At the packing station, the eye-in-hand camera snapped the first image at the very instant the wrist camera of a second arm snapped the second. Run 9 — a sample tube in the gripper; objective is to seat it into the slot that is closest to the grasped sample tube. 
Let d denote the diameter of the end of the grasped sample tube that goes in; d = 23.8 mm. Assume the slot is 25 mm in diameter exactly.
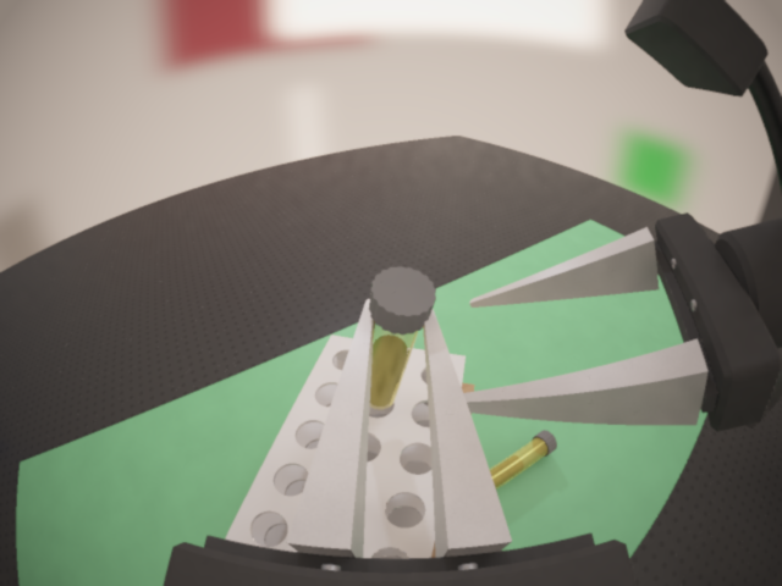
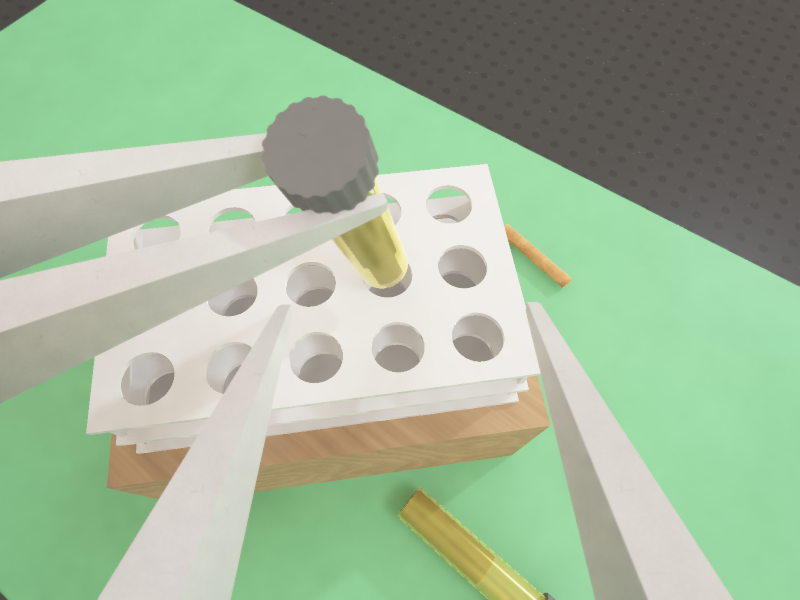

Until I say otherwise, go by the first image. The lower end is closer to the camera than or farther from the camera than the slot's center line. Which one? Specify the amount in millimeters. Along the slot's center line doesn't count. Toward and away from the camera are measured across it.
3.0 mm closer
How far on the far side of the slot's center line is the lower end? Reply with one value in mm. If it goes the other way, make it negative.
-3.0
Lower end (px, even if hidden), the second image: [383, 264]
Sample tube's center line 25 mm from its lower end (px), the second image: [373, 248]
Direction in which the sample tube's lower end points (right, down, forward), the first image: [-0.13, 0.65, 0.75]
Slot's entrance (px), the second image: [387, 274]
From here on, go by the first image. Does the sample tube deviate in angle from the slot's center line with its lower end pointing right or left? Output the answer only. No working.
Left
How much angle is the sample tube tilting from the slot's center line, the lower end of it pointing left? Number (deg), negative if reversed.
7.3
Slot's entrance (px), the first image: [377, 404]
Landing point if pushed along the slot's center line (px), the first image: [380, 407]
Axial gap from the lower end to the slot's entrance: 15.7 mm
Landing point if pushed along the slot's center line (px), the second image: [383, 279]
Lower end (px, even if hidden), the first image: [379, 394]
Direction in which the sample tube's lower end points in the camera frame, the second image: [0.13, 0.22, 0.97]
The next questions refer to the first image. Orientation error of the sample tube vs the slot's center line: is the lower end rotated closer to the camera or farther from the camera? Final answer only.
Farther
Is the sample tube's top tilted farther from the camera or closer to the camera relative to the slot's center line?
Closer
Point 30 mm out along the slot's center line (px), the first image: [375, 379]
